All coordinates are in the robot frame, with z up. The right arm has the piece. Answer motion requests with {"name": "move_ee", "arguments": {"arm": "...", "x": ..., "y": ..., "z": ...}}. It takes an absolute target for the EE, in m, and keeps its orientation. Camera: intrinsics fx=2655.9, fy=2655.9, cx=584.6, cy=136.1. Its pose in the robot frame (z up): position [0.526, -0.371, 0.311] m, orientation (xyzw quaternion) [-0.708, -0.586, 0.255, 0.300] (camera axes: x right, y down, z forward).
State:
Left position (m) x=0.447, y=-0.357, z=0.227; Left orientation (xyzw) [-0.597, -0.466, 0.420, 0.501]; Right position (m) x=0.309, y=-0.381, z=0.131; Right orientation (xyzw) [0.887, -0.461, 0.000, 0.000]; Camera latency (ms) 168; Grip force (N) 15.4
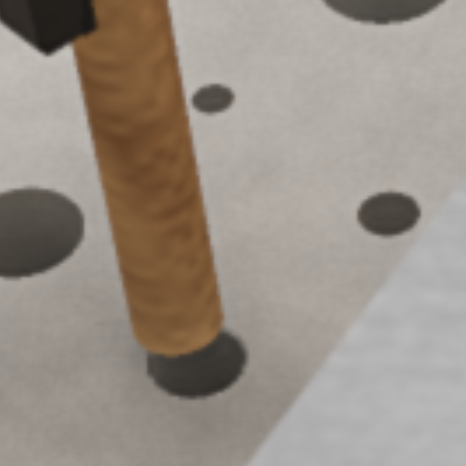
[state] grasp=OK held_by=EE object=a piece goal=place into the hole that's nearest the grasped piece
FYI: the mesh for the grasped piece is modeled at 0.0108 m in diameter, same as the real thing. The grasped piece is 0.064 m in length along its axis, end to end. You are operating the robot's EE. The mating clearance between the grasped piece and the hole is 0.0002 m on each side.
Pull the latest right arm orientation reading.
[0.887, -0.461, 0.000, 0.000]
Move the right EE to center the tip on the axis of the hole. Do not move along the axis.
{"name": "move_ee", "arguments": {"arm": "right", "x": 0.311, "y": -0.379, "z": 0.131}}
